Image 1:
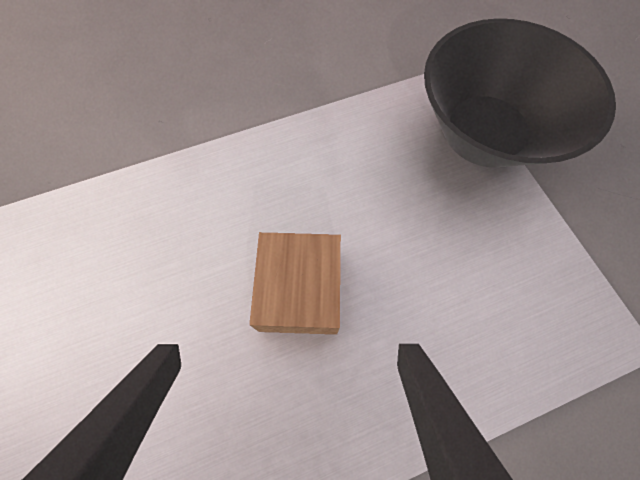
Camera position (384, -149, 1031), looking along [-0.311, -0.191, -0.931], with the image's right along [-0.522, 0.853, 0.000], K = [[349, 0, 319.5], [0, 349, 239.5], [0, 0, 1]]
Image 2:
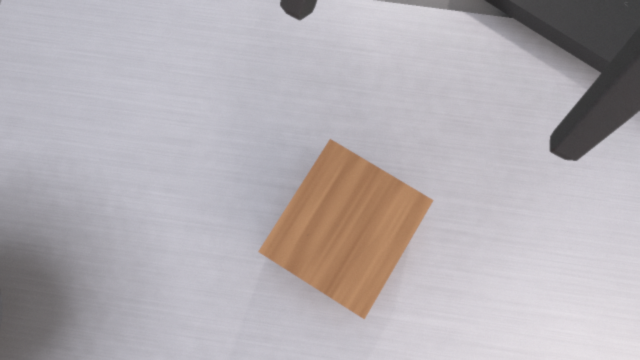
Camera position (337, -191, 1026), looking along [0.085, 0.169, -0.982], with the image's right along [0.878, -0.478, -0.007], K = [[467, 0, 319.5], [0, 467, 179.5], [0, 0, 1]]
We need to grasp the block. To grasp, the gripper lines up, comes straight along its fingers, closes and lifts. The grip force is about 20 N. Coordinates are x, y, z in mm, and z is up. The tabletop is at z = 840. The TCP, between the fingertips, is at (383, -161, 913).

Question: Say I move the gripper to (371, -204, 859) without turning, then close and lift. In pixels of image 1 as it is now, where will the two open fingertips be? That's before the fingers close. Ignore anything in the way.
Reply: (170, 292) and (310, 291)

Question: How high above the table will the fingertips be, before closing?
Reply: 19 mm

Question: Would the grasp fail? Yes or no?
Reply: Yes

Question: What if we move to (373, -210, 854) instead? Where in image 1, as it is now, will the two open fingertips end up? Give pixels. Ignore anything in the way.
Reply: (162, 291) and (298, 291)

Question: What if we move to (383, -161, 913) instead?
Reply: (180, 355) and (398, 354)

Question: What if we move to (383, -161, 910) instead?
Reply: (183, 355) and (396, 355)

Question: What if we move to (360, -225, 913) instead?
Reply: (90, 206) and (275, 205)

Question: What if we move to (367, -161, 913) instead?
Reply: (211, 311) and (419, 310)

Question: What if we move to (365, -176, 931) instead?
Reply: (158, 269) and (394, 269)

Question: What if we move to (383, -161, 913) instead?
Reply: (181, 356) and (399, 355)

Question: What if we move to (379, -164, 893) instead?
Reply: (201, 344) and (385, 343)
